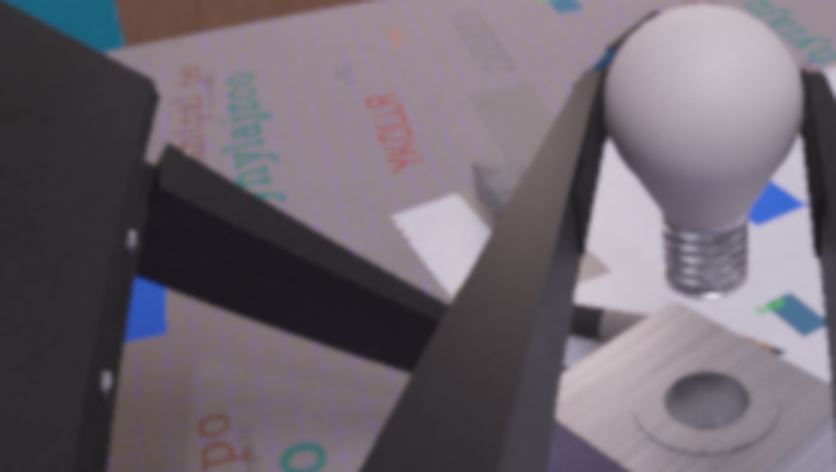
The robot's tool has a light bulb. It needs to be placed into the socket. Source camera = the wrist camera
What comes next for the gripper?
It's lined up and straight, so push it straight in.
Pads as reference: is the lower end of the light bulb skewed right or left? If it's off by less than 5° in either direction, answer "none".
none
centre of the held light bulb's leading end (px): (706, 276)
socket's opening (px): (706, 399)
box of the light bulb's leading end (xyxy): [666, 253, 745, 300]
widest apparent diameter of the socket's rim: 86 px
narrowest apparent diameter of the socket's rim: 58 px
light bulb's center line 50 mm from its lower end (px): (702, 43)
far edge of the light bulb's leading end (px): (705, 253)
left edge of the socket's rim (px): (663, 400)
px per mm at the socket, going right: 4.7
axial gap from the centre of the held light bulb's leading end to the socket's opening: 33 mm
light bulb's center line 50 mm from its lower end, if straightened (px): (702, 43)
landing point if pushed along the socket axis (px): (708, 399)
